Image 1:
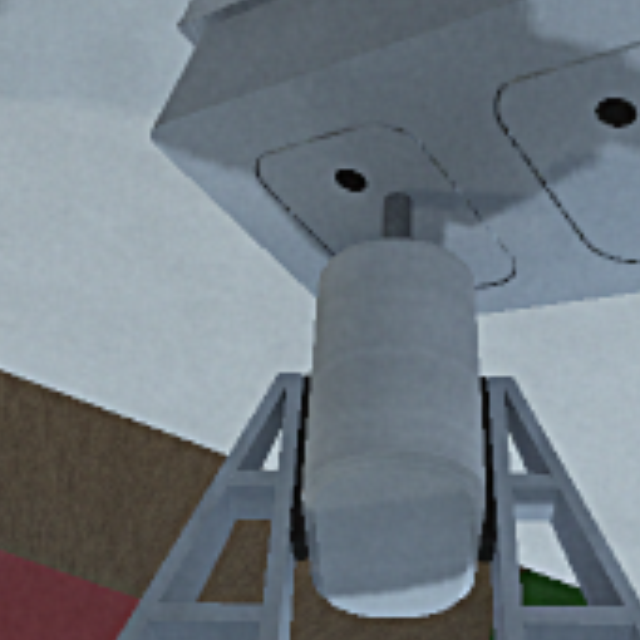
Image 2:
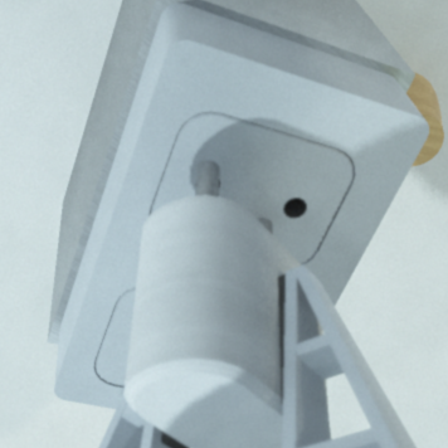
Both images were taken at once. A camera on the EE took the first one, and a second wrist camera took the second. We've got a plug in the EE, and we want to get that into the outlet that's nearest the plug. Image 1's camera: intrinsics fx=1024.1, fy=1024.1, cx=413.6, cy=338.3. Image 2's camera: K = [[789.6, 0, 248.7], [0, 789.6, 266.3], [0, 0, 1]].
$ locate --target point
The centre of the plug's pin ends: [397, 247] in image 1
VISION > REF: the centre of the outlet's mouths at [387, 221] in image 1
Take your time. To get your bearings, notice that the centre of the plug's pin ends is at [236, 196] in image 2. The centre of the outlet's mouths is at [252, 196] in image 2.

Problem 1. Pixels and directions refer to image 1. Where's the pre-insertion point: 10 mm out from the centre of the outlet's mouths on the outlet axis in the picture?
[368, 274]
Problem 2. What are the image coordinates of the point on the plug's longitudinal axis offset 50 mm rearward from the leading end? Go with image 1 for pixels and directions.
[393, 544]
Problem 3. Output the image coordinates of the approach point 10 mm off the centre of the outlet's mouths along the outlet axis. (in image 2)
[259, 222]
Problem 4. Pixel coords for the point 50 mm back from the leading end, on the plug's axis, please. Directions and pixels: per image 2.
[233, 425]
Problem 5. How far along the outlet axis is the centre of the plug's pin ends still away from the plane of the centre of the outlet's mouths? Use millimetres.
2.0 mm
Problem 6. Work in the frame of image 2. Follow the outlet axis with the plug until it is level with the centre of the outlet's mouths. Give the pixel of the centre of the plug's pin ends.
[234, 191]
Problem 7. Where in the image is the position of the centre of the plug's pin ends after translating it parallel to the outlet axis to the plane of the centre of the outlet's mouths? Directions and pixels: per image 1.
[400, 236]
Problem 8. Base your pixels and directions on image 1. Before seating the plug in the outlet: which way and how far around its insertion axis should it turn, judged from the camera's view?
counterclockwise 34°
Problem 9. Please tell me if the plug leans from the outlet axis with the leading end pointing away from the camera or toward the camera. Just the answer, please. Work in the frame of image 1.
Away
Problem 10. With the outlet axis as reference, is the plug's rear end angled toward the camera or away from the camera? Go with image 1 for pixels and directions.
Toward
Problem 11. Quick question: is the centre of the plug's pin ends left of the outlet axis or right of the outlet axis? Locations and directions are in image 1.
Right
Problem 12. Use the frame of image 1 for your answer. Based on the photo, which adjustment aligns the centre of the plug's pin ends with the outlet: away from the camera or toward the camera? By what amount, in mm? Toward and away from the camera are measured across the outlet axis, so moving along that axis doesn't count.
Toward, 2.7 mm
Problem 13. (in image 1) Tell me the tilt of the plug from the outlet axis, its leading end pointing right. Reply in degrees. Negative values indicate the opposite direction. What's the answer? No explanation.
-13
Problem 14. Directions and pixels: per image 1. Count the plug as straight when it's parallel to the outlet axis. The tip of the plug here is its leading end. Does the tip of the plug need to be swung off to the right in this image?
Yes.
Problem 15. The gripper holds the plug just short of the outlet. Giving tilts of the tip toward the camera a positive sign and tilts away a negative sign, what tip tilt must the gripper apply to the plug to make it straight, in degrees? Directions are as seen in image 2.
-14°
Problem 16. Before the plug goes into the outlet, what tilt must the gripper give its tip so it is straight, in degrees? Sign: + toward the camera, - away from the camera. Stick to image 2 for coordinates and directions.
-14°
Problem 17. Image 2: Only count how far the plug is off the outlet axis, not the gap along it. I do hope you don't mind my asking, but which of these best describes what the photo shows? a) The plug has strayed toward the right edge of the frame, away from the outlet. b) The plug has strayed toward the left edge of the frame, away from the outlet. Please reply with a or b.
b
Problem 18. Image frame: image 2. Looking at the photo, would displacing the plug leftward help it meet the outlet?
No
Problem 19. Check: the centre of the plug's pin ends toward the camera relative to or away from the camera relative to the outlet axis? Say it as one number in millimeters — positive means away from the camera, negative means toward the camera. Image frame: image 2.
-2.2
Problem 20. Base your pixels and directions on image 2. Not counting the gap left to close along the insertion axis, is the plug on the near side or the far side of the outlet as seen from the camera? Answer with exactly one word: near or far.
near
